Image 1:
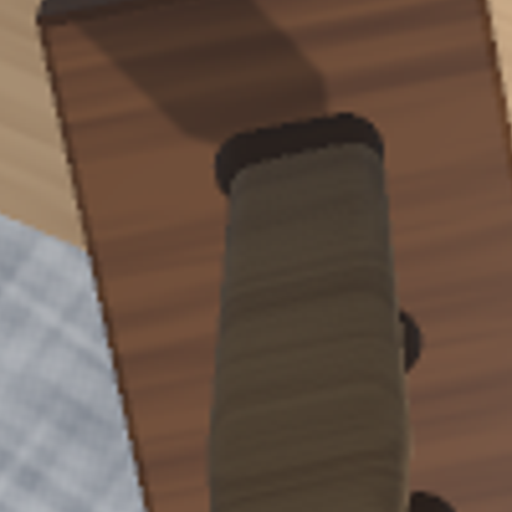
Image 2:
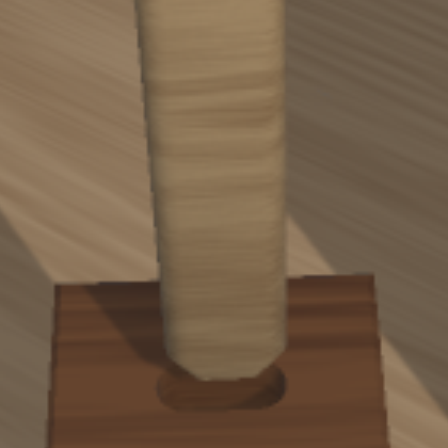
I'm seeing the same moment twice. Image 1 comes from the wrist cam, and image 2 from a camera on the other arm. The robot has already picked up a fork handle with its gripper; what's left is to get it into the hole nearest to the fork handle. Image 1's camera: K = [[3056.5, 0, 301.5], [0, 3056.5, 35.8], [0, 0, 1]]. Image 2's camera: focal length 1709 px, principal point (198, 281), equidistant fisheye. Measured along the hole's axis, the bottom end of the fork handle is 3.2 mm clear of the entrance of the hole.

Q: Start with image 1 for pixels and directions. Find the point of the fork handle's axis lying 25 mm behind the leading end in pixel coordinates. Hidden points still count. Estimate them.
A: (308, 265)
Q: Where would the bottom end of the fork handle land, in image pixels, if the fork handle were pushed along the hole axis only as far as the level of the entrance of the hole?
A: (307, 159)
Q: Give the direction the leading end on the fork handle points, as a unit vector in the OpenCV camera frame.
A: [0.00, -0.22, 0.97]
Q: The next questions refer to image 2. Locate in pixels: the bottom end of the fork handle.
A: (226, 367)
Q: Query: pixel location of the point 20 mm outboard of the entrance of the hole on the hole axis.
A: (215, 261)
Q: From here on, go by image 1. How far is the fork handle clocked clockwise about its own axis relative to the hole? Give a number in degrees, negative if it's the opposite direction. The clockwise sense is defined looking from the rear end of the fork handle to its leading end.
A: -2
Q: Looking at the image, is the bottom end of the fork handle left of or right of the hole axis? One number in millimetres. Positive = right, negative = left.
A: +0.7
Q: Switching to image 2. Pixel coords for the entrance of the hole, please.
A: (221, 385)
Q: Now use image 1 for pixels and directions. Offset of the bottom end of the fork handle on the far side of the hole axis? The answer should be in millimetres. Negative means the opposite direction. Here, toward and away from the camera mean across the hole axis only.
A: -0.1
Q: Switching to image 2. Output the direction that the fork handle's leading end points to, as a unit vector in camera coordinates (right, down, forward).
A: [0.04, 0.64, 0.77]
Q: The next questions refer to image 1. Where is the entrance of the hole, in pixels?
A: (298, 160)
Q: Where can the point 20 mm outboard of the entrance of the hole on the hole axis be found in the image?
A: (298, 232)
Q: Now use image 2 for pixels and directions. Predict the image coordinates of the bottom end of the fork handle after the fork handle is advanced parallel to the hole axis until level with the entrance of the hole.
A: (227, 386)
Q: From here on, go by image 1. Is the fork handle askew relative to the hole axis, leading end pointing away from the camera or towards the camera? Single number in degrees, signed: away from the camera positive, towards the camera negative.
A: 0
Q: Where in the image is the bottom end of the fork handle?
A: (307, 170)
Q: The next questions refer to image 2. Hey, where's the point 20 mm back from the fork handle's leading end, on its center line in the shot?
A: (221, 239)
